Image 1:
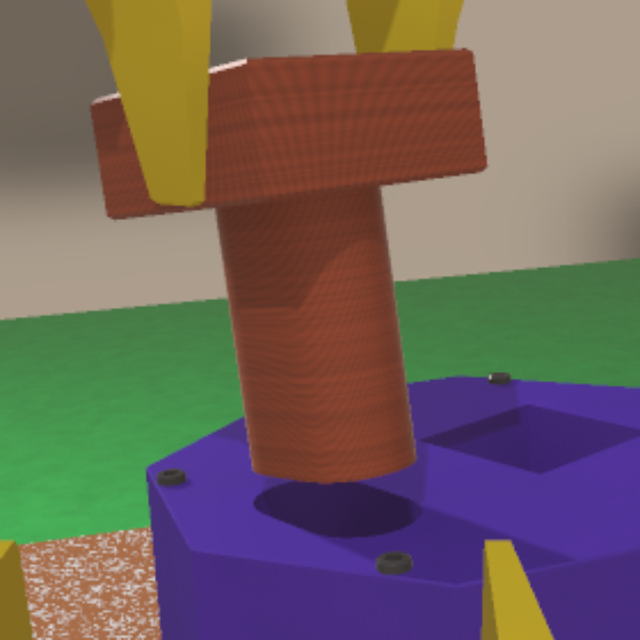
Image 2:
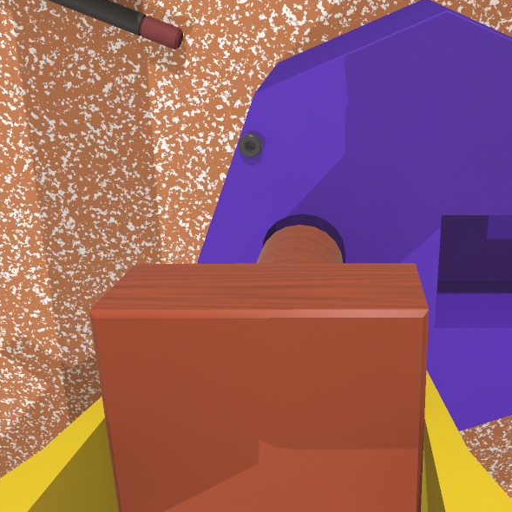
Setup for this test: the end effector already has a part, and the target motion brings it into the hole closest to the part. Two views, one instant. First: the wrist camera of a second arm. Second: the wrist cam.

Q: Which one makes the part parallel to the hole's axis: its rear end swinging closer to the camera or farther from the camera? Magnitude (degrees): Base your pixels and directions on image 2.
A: Farther, 7 degrees
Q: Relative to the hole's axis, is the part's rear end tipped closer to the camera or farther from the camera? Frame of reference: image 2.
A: Closer
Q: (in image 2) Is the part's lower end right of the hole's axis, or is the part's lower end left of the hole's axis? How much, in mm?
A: Left, 0.1 mm
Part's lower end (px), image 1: (333, 463)
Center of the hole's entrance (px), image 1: (336, 506)
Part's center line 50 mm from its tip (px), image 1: (299, 222)
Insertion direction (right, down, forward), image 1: [0.05, 0.98, 0.19]
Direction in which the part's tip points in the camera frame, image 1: [0.13, 0.99, 0.10]
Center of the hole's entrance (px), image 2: (304, 274)
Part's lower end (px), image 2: (302, 288)
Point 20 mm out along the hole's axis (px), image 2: (299, 306)
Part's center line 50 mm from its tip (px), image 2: (284, 371)
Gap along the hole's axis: 9.2 mm
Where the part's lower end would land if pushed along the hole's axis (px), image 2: (304, 274)
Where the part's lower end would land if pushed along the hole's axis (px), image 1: (335, 506)
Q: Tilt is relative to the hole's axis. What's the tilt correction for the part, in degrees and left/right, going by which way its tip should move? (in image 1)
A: 4° left
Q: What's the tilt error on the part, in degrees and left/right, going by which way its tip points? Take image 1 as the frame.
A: 4° right
